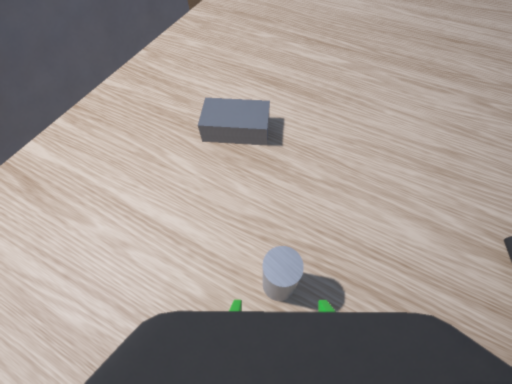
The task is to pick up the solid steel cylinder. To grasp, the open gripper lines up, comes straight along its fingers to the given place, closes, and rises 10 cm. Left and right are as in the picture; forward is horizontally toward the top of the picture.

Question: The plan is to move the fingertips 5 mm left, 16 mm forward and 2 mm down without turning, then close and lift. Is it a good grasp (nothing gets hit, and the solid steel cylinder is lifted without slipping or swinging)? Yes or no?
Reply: Yes

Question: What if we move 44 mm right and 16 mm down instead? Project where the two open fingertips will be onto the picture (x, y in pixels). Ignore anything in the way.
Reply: (317, 312) and (388, 313)
